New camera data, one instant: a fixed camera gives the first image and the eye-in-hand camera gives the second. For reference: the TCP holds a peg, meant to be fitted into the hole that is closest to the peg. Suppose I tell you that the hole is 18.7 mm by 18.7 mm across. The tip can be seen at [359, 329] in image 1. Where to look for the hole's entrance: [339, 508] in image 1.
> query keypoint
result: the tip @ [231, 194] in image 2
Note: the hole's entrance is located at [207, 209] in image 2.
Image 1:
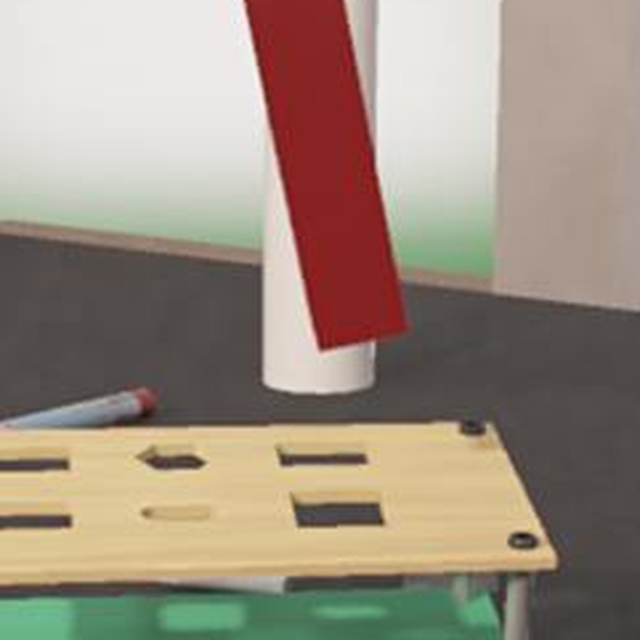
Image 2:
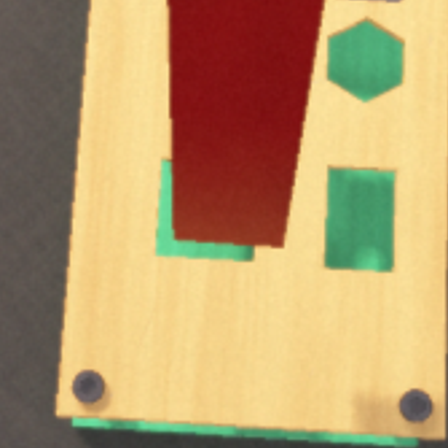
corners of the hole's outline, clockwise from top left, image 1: [288, 491], [379, 489], [391, 526], [297, 528]
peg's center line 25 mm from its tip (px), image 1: [334, 207]
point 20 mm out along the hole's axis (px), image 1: [341, 415]
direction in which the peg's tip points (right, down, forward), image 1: [0.17, 0.89, 0.43]
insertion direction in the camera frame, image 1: [-0.05, 0.91, 0.41]
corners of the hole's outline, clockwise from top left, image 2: [161, 158], [259, 163], [254, 262], [154, 256]
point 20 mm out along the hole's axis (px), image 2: [206, 189]
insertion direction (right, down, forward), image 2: [-0.01, 0.26, 0.97]
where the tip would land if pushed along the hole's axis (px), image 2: [229, 229]
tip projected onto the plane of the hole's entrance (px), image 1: [354, 499]

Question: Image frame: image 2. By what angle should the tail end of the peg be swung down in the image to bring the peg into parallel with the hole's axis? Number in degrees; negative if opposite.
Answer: 12

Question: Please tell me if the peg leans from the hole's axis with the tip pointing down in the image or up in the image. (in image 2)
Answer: down

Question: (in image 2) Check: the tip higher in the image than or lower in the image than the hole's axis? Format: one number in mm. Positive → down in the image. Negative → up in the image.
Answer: 4

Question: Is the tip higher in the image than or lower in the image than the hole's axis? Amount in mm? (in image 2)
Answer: 4 mm lower

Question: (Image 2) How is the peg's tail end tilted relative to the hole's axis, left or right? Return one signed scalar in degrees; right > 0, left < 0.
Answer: 1
